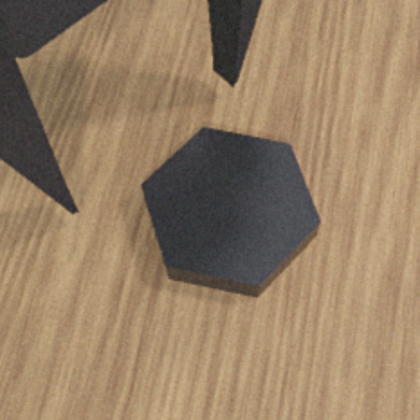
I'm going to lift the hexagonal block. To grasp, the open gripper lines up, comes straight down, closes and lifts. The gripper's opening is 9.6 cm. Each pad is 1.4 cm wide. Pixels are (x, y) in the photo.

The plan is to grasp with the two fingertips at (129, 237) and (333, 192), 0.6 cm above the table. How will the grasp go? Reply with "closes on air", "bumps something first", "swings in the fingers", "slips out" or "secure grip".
secure grip
